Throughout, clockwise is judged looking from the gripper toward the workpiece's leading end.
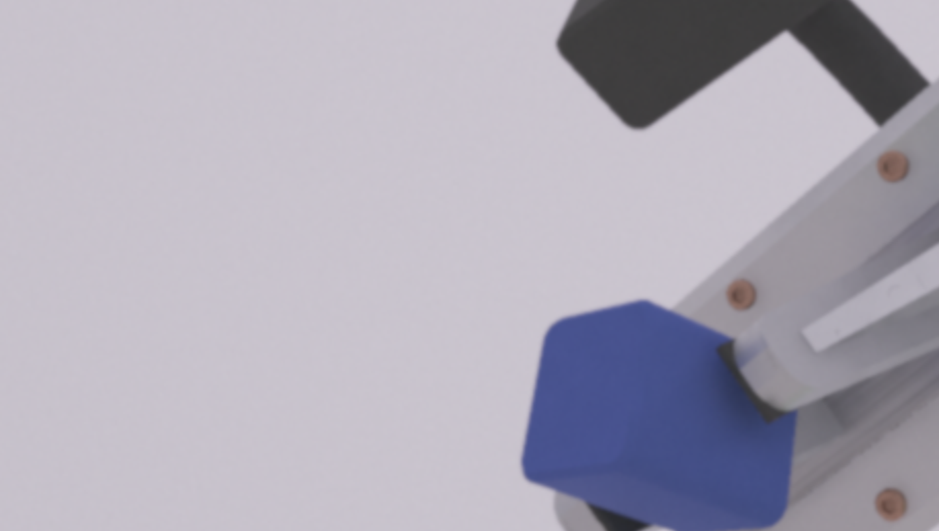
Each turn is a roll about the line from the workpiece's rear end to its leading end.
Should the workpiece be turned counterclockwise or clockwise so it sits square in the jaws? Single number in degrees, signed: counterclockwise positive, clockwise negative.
-28
